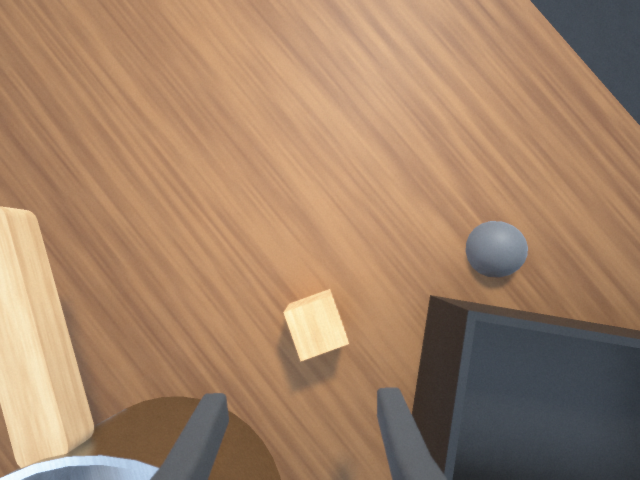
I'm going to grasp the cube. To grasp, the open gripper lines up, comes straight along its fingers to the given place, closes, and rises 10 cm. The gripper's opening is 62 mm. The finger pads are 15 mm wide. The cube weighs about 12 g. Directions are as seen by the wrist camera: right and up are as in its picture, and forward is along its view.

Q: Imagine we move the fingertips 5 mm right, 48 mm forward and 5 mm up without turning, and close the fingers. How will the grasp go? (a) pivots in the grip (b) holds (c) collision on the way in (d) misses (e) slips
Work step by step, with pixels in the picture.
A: Open fingertips: (262, 353) and (370, 349)
Their height above the table: 13 mm
Way in: clear.
The fingers overlap it by 14 mm from their tips.
They meet a corner or a slope.
That's too steep for friction to hold.
Answer: e
